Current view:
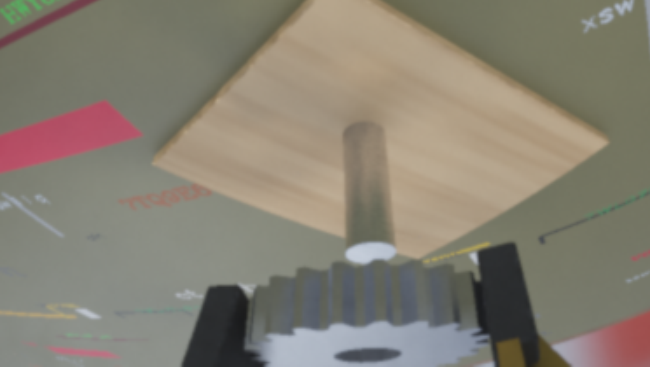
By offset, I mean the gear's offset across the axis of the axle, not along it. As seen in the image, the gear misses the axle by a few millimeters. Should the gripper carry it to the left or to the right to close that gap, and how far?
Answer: To the right, 1.1 mm

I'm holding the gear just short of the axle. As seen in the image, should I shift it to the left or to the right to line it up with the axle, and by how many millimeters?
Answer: To the right, 1.1 mm

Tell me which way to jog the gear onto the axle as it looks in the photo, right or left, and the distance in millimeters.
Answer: Right, 1.1 millimeters

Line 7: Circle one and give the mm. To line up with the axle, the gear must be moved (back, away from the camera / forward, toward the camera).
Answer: Back, away from the camera, 3.7 mm
